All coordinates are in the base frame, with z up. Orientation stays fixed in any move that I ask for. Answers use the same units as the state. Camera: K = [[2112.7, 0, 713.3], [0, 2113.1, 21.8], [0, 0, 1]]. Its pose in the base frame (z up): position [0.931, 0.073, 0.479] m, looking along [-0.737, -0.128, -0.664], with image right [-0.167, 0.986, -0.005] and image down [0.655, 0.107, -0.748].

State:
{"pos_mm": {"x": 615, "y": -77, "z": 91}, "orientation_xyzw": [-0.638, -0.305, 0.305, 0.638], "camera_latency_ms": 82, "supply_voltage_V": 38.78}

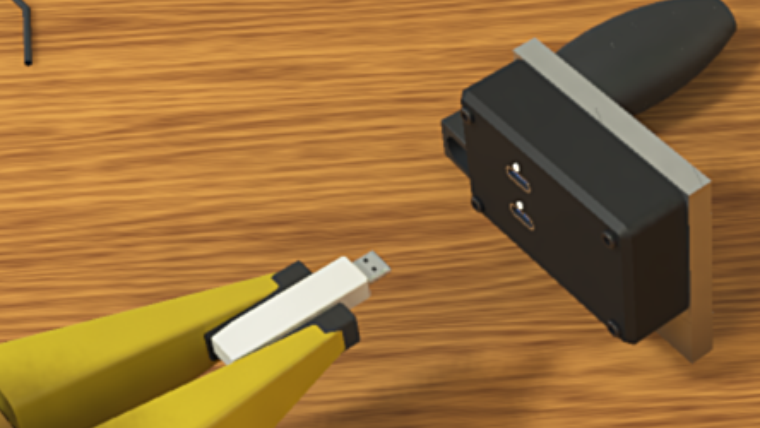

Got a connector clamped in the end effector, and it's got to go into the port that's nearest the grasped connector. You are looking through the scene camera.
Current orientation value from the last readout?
[-0.638, -0.305, 0.305, 0.638]
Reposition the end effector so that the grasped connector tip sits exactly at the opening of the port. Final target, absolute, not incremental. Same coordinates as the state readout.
{"x": 582, "y": -51, "z": 91}
